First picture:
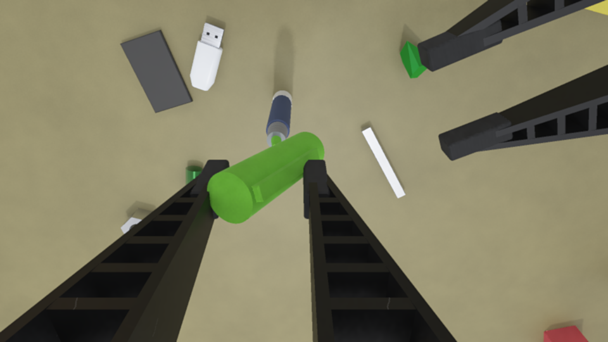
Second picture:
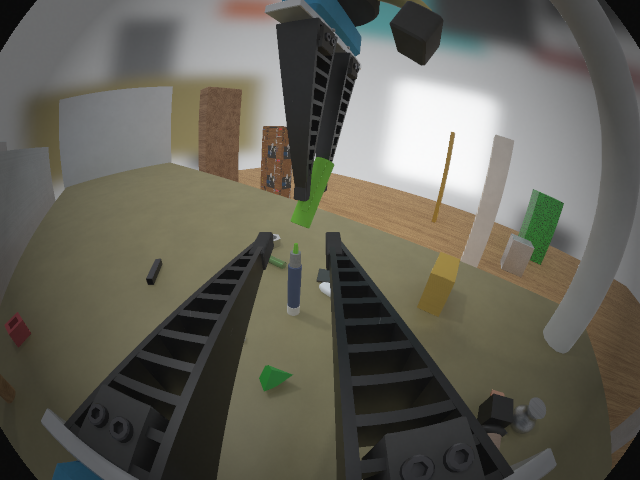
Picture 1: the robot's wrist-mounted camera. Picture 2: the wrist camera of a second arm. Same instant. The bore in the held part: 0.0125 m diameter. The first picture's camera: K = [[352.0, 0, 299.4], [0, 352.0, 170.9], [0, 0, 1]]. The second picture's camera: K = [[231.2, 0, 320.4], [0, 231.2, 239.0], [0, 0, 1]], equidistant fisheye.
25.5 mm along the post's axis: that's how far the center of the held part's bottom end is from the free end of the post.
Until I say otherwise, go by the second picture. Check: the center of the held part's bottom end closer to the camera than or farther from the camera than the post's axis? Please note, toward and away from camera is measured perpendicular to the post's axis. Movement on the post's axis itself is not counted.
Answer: closer
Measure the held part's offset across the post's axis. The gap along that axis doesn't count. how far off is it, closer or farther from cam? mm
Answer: closer, 17.8 mm
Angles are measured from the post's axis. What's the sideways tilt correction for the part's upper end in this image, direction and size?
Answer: Left, 18°
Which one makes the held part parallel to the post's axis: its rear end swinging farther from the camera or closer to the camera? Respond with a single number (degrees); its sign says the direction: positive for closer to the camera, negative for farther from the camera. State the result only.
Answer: 20
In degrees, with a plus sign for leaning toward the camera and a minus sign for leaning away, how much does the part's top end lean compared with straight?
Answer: -20°
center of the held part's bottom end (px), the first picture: [306, 150]
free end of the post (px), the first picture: [275, 147]
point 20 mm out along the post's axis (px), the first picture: [272, 165]
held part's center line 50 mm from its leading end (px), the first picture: [235, 194]
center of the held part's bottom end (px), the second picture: [299, 224]
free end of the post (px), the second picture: [296, 243]
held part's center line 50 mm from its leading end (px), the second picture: [323, 165]
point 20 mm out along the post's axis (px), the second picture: [297, 222]
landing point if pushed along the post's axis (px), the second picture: [298, 253]
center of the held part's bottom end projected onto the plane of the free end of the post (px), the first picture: [305, 128]
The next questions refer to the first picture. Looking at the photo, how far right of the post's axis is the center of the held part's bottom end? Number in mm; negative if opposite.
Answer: 14.3
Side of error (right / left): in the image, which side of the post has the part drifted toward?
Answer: Right
